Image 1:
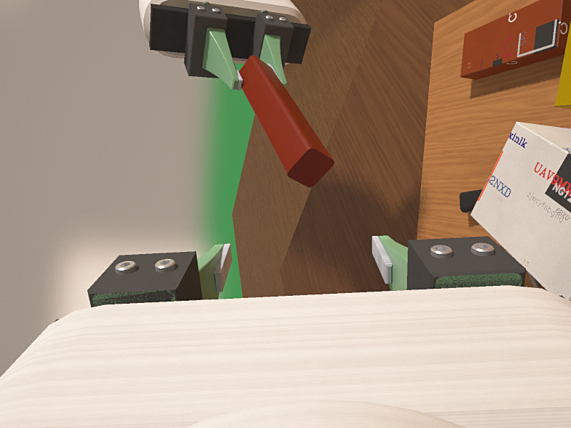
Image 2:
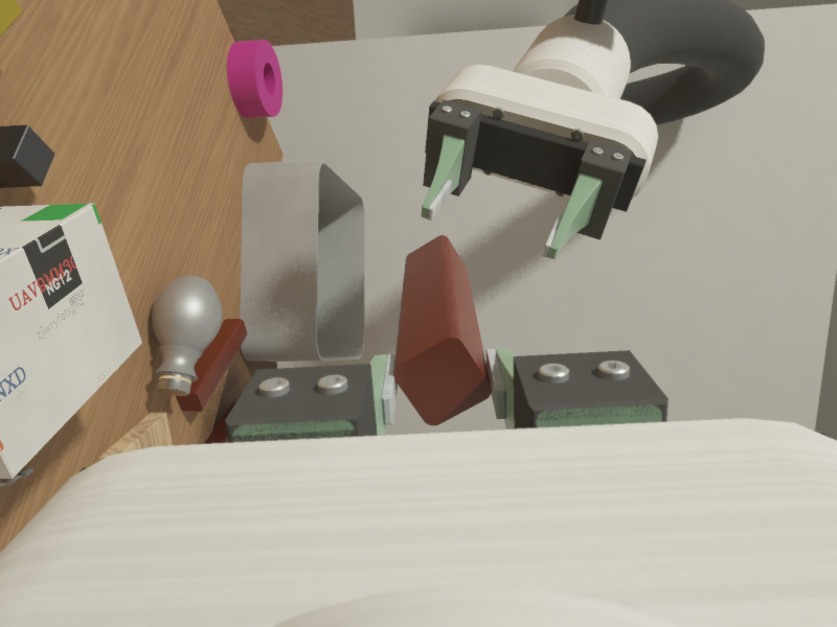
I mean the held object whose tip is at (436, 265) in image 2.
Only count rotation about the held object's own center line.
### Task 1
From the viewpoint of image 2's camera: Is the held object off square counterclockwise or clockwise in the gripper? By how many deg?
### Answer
Counterclockwise, 28°
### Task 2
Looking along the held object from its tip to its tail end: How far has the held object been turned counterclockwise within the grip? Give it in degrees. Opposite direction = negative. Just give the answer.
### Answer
-28
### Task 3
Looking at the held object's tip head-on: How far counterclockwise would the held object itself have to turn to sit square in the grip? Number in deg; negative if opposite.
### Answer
28
